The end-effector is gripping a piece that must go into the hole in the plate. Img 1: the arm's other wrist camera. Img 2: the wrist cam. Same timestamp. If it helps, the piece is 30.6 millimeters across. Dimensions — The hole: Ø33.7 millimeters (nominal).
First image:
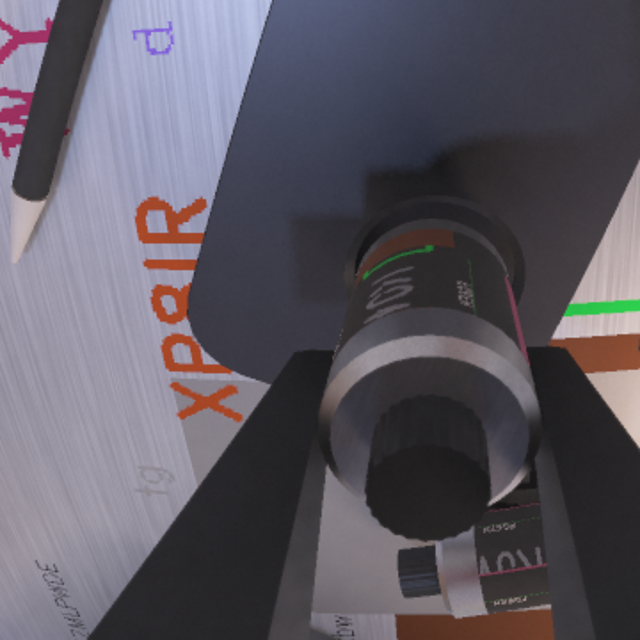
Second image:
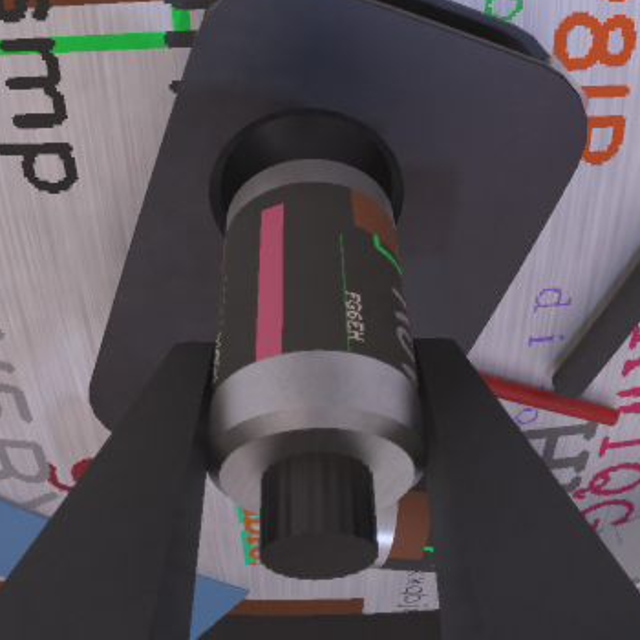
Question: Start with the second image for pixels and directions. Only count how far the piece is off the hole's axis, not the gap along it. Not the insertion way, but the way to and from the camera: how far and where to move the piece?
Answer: 1 mm closer to the camera
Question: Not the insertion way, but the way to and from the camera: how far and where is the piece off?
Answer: 1 mm too far from the camera
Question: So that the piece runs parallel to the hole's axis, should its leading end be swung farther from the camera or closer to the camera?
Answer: farther
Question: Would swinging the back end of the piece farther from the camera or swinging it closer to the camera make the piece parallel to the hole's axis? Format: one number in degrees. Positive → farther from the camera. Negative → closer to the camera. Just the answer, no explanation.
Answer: -8
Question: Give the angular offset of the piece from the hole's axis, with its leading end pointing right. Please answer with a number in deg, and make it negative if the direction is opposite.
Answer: -1
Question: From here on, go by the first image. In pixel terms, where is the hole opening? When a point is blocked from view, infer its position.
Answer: (435, 278)
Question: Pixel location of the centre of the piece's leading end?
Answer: (432, 288)
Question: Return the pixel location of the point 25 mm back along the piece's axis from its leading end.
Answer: (431, 343)
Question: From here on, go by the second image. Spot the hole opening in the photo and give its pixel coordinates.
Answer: (306, 196)
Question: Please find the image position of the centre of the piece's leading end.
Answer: (309, 218)
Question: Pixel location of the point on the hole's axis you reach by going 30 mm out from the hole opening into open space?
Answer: (306, 292)
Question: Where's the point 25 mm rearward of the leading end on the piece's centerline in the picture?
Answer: (312, 318)
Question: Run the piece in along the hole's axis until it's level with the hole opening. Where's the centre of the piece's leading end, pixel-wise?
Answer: (309, 201)
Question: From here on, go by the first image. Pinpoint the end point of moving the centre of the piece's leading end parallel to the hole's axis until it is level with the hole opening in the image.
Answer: (432, 273)
